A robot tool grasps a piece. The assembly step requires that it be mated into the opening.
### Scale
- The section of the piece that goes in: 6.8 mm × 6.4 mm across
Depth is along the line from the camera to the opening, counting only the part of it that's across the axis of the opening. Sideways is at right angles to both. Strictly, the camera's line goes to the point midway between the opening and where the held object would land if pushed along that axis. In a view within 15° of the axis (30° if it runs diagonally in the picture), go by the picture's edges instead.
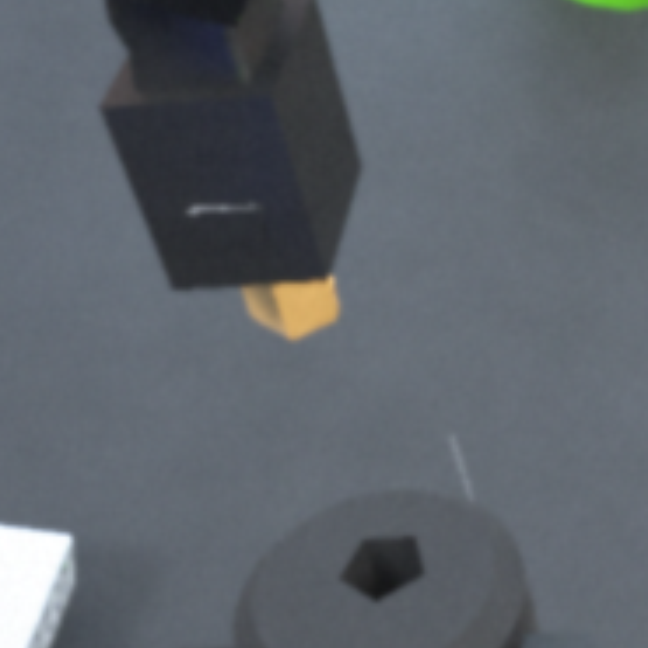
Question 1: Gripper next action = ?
It's lined up and straight, so push it straight in.
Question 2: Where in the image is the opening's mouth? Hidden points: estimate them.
(383, 565)
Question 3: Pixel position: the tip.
(301, 314)
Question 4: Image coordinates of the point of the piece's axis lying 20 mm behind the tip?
(227, 91)
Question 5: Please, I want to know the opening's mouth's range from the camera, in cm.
13.6 cm
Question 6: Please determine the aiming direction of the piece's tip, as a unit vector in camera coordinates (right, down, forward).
[0.07, 0.75, 0.66]
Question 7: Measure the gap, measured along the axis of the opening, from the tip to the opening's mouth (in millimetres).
30 mm
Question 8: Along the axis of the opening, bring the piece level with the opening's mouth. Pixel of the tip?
(383, 563)
